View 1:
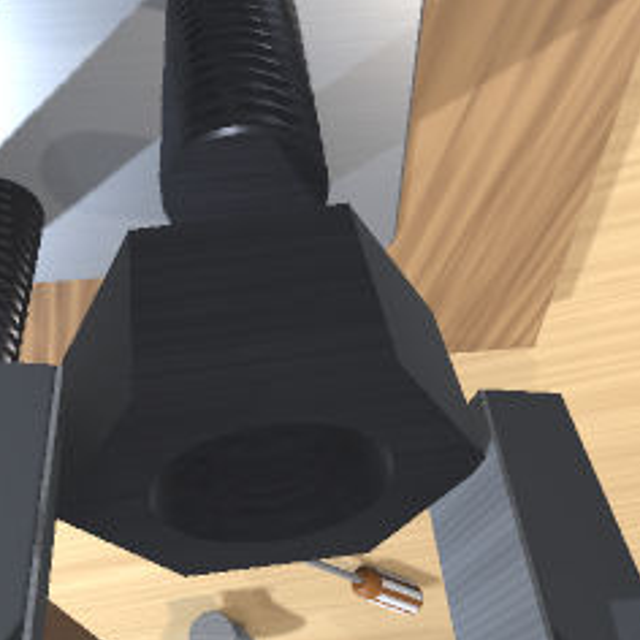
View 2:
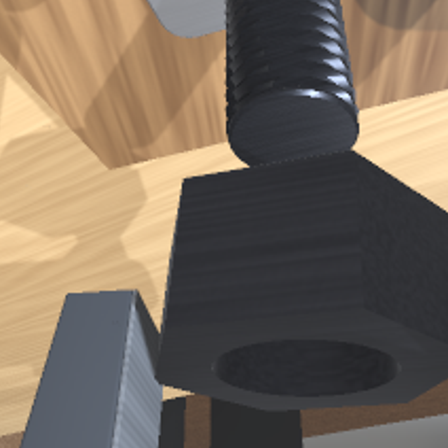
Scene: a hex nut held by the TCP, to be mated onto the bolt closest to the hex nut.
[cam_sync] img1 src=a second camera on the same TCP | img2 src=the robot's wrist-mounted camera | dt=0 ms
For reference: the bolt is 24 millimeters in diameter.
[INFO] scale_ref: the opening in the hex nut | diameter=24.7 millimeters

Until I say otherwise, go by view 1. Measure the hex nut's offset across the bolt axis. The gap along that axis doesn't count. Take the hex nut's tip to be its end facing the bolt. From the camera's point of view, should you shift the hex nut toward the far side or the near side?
The near side
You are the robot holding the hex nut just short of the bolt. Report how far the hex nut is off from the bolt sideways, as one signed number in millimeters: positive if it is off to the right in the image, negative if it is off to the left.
-0.9 mm
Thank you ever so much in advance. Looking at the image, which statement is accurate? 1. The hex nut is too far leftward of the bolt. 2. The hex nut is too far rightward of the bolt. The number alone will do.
1
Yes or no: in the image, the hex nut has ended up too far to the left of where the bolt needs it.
Yes
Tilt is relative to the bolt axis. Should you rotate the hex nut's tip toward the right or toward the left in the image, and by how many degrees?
Toward the right, 4°
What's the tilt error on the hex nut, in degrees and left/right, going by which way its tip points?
4° left
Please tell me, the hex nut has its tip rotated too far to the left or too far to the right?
Too far to the left.
